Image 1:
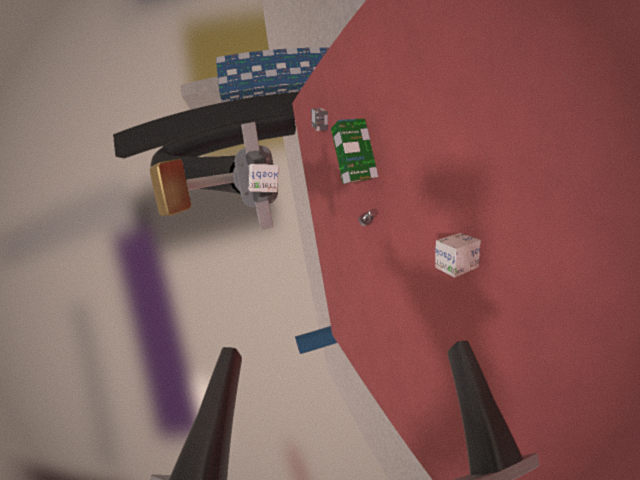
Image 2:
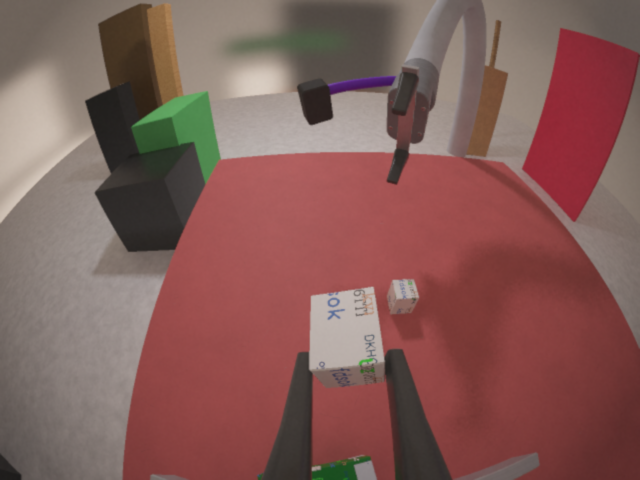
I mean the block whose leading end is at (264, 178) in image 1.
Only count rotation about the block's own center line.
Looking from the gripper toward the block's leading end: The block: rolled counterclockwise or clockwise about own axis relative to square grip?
counterclockwise

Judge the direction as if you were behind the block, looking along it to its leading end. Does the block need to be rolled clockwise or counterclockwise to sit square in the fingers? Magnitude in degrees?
clockwise, 13°
